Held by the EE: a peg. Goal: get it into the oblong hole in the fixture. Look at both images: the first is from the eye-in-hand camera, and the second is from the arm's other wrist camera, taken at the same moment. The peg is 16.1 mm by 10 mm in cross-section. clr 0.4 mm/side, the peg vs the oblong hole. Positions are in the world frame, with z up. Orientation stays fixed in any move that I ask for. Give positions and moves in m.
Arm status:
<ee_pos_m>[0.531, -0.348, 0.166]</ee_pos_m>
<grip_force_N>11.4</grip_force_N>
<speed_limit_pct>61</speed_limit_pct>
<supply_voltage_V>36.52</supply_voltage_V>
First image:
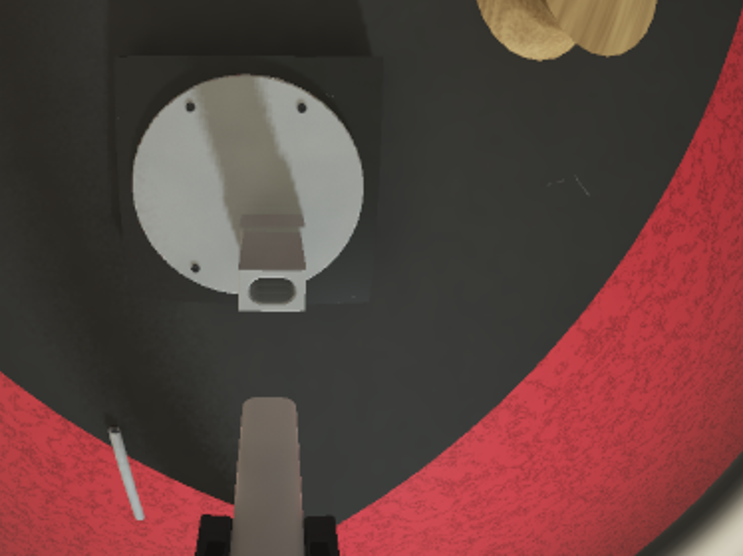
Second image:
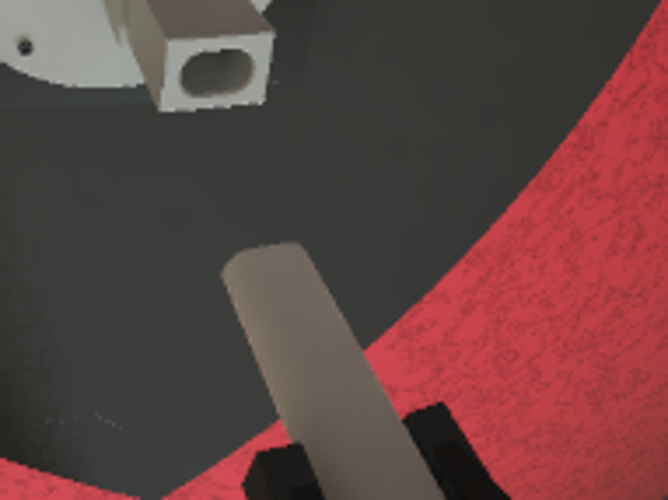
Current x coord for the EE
0.531

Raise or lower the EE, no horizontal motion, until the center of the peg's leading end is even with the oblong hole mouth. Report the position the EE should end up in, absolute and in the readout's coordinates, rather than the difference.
[0.531, -0.348, 0.124]
